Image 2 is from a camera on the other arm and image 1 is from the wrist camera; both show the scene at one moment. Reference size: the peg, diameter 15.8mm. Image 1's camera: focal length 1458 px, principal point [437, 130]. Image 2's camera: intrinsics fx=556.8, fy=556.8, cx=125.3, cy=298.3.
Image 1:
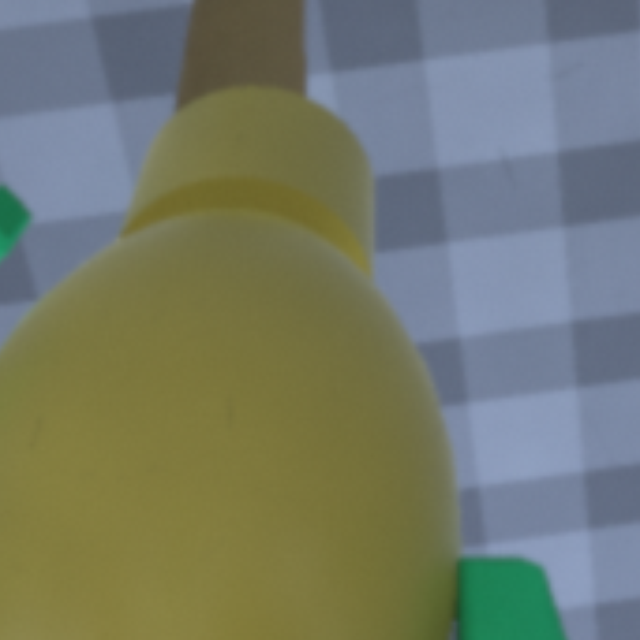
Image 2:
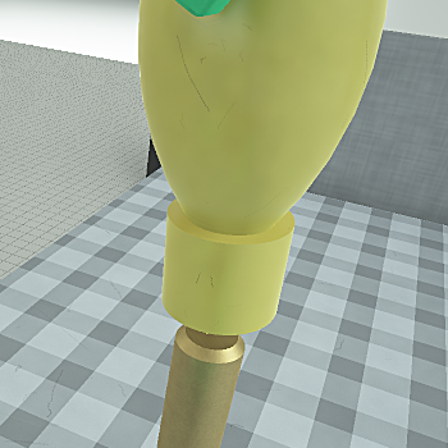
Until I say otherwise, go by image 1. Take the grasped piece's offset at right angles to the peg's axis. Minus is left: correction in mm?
-2.5 mm
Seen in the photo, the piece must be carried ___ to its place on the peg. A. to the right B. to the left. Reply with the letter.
B
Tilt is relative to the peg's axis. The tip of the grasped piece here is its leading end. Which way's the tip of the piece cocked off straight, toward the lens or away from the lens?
Away
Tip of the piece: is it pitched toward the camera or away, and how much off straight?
Away, 2°
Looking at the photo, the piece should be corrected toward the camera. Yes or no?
No
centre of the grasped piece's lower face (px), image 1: [258, 191]
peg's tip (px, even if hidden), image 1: [236, 168]
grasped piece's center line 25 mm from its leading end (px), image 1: [236, 316]
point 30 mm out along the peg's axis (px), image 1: [225, 323]
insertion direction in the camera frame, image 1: [-0.09, -0.47, 0.88]
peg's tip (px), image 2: [211, 333]
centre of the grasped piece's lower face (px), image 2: [218, 301]
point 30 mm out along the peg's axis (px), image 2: [237, 208]
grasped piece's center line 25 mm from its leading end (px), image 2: [232, 195]
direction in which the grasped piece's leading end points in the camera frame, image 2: [-0.02, 0.83, 0.56]
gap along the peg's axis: 0.0069 m
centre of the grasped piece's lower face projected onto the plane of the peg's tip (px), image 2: [213, 326]
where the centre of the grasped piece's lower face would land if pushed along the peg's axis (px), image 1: [260, 160]
